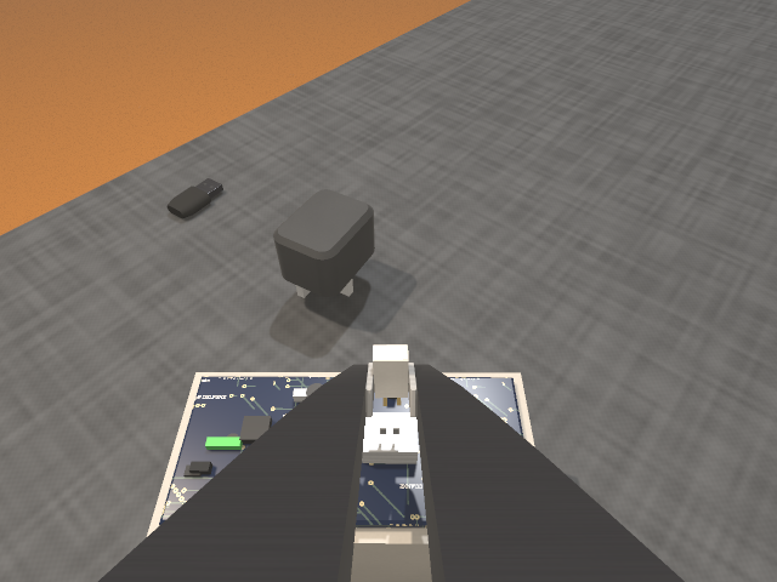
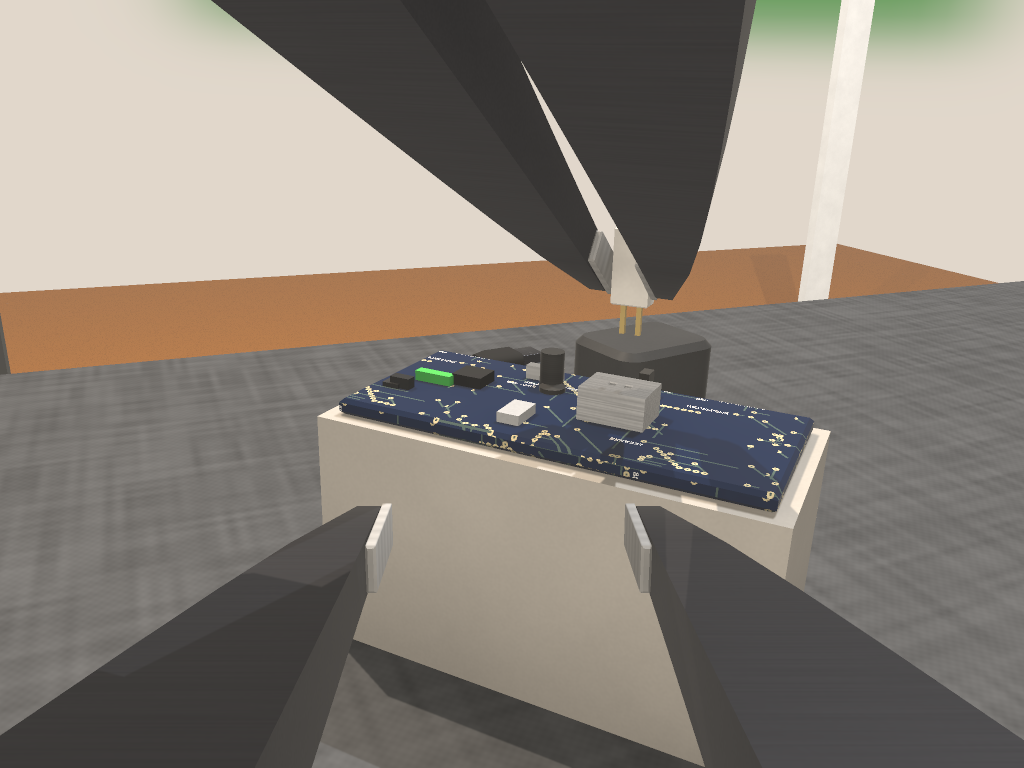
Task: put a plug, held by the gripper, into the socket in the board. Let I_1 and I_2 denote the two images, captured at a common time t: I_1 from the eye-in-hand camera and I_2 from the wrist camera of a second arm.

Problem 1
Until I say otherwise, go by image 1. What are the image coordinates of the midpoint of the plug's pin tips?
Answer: [392, 404]

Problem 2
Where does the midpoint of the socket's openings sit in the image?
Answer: [389, 431]

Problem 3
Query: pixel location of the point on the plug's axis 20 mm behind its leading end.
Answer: [390, 358]

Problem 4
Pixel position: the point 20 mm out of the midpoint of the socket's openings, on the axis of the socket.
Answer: [389, 392]

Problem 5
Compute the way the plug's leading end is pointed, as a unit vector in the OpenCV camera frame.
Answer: [0.02, 0.68, 0.73]

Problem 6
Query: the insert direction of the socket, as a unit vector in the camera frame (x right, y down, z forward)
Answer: [0.00, 0.67, 0.74]

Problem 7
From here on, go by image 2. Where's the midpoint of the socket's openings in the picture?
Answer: [620, 384]

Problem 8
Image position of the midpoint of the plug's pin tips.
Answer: [629, 334]

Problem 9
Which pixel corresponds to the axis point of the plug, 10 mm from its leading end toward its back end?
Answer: [633, 287]

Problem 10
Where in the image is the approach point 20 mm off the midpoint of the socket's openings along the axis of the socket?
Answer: [627, 294]

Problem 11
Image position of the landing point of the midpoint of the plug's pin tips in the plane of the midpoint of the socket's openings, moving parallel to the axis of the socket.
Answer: [626, 382]

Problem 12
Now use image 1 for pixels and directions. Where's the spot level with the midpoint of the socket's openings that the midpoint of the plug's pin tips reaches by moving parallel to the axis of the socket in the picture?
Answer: [392, 424]

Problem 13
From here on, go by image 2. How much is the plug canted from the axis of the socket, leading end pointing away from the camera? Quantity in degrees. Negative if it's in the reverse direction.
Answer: -1

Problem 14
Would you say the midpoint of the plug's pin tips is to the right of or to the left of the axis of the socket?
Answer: right

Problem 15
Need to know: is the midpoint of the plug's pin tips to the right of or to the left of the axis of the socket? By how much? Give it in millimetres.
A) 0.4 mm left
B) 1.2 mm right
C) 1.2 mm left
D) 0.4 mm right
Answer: B

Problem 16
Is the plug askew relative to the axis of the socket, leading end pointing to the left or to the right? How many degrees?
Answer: right, 1°

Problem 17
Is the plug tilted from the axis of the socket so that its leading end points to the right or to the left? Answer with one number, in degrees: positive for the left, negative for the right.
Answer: -1

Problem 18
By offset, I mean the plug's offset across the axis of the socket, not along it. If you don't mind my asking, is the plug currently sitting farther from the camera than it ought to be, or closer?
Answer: farther

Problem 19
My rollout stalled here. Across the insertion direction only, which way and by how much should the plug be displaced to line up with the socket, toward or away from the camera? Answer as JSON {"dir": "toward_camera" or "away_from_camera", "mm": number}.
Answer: {"dir": "toward_camera", "mm": 1.8}
